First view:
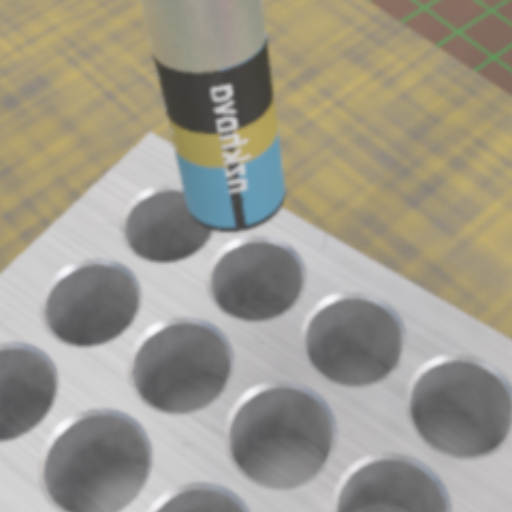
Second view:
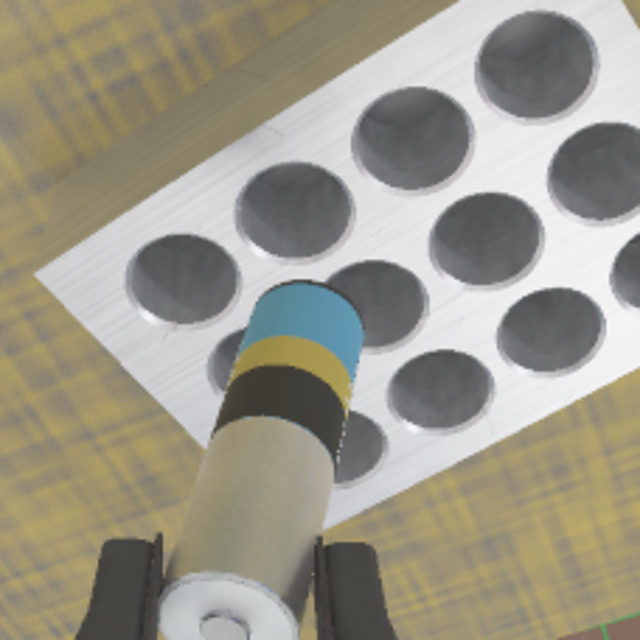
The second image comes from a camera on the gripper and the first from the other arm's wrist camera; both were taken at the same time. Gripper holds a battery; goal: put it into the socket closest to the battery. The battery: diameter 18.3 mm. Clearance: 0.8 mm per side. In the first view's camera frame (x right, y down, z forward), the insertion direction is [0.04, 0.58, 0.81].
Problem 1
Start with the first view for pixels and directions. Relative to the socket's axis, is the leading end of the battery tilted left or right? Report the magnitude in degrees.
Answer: Right, 2°

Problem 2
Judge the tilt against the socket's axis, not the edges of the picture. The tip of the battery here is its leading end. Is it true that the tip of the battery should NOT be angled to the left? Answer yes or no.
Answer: no

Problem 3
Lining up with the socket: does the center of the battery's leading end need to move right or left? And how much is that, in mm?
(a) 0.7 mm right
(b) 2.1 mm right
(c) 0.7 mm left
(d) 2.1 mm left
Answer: b

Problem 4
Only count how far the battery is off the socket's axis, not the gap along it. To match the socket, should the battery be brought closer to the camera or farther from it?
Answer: Farther

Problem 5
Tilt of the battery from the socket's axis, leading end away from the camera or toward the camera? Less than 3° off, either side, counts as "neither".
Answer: Toward

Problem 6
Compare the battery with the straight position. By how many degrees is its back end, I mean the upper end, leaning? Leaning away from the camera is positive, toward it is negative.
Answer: +10°
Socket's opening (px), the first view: [256, 277]
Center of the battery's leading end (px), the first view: [236, 198]
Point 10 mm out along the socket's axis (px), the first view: [253, 251]
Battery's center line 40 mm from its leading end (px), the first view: [203, 9]
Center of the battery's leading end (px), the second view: [307, 326]
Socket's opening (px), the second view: [295, 214]
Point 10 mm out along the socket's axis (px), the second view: [296, 244]
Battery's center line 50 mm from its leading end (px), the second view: [248, 542]
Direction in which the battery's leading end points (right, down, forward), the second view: [0.20, -0.61, 0.77]
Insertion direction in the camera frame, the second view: [0.02, -0.62, 0.78]
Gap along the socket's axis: 30.9 mm
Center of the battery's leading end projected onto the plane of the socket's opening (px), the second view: [302, 226]
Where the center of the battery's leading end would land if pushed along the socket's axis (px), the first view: [247, 285]

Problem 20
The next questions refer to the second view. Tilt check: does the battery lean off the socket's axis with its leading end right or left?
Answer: Right

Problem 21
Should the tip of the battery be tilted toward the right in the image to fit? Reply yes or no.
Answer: no

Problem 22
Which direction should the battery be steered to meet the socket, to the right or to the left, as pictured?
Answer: It should be steered to the left.

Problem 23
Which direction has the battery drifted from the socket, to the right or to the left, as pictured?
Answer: It has drifted to the right.
